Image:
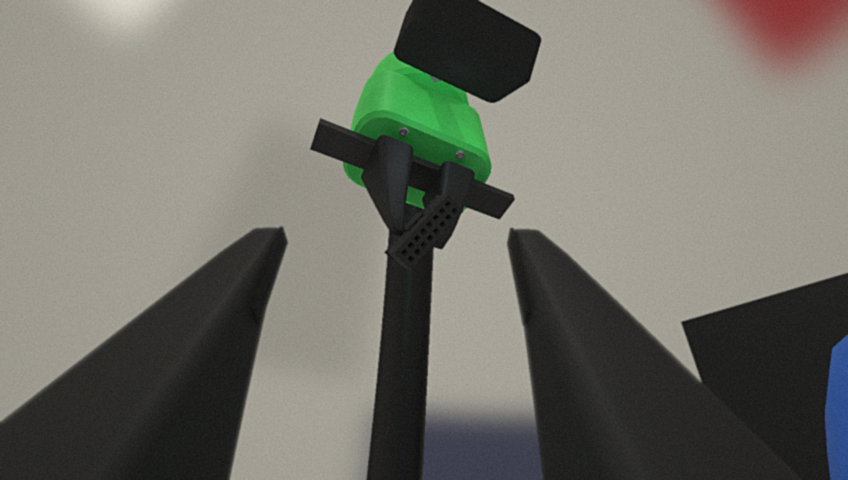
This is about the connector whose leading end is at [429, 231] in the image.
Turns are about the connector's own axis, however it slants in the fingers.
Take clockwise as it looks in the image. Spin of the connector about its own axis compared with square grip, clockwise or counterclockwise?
clockwise

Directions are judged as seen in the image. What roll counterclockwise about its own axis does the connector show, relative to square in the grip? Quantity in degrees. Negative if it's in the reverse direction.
-26

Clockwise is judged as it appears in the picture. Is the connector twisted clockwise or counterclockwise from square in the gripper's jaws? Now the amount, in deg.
26° clockwise
